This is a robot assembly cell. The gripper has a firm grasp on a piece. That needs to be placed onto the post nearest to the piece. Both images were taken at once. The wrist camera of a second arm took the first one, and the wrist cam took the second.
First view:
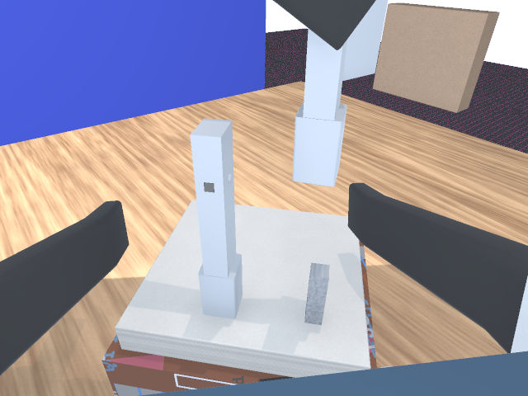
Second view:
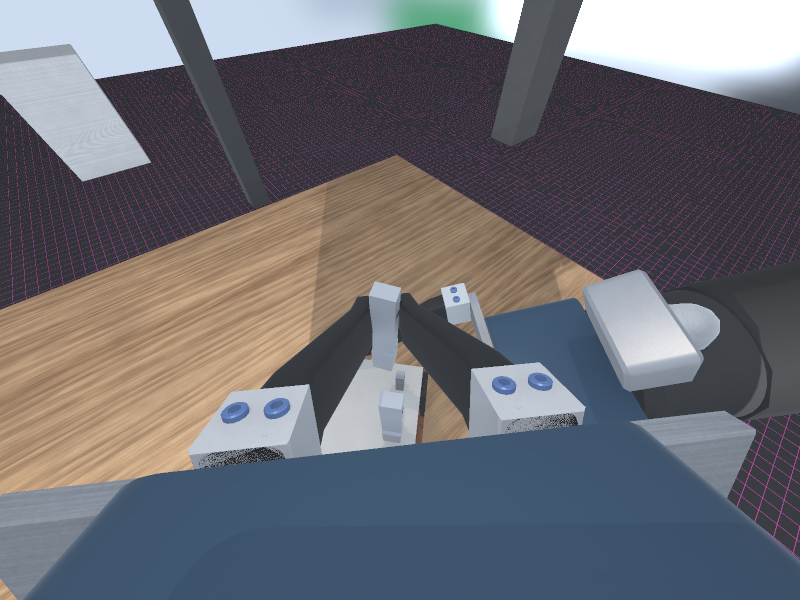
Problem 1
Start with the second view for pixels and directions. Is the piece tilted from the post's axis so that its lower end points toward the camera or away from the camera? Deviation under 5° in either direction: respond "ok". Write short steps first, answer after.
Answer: Lower end at x=384, y=360
50 mm back along its center line: x=385, y=314
If it were straight, that would be at x=380, y=312
The difference has a component of 2.2 px toward the camera
At about 1.78 px/mm, that's 2.2 / 1.78 = 1.2 mm
Its rear end leans asin(1.2 / 50) = 1° that way, so its lower end points away from the camera
Answer: ok

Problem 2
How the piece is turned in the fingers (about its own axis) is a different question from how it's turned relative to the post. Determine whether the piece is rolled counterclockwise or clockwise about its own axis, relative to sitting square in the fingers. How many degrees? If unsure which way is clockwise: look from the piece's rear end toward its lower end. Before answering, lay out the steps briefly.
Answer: Across its lower end, its midline runs from x=375, y=357 to x=394, y=362
Square in the fingers, that would run from x=374, y=360 to x=394, y=359
So it's rolled about 21° clockwise
Answer: Clockwise, 21°

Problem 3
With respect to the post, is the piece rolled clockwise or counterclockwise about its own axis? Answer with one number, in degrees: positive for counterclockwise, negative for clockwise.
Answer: -7

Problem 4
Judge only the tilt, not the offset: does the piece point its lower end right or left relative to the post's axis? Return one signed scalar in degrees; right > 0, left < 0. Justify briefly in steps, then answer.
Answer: Lower end at x=384, y=360
50 mm back along its center line: x=385, y=314
If it were straight, that would be at x=380, y=312
The difference has a component of 4.1 px right
At about 2.16 px/mm, that's 4.1 / 2.16 = 1.9 mm
Its rear end leans asin(1.9 / 50) = 2° that way, so its lower end points left
Answer: -2

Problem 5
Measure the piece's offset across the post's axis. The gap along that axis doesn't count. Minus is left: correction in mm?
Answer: 9.5 mm

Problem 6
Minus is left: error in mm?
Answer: -9.5 mm

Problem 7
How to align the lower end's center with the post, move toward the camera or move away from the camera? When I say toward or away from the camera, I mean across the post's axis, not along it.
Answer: Away

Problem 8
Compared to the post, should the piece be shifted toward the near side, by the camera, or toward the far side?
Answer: Toward the far side, 2.6 mm.

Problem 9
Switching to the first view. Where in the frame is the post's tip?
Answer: x=319, y=270

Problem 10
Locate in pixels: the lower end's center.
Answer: x=316, y=174

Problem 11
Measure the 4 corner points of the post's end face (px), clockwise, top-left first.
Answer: x=311, y=262, x=329, y=264, x=329, y=278, x=310, y=275

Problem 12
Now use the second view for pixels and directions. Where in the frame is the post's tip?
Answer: x=400, y=374

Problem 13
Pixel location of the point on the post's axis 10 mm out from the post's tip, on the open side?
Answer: x=400, y=368

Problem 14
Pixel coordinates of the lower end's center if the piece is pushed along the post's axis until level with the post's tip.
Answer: x=386, y=378

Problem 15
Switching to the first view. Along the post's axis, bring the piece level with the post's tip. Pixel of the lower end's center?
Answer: x=307, y=250
